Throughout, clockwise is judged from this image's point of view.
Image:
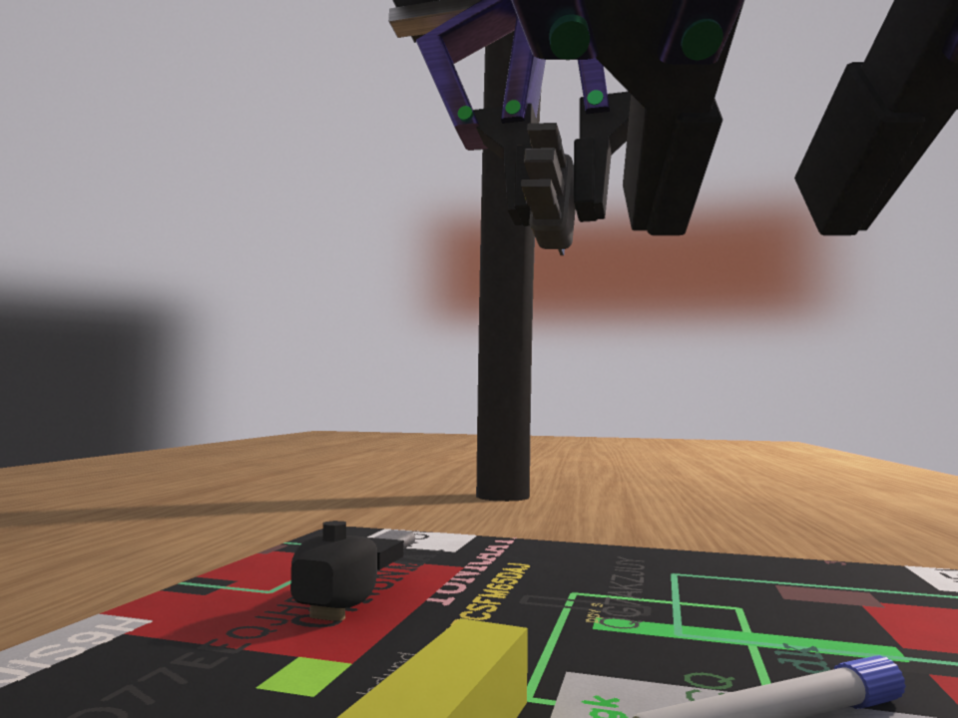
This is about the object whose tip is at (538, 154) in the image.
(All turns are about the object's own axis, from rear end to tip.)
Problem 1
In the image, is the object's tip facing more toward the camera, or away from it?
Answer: toward

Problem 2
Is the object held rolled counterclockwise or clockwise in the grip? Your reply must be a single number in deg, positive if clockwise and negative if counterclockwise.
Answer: 5
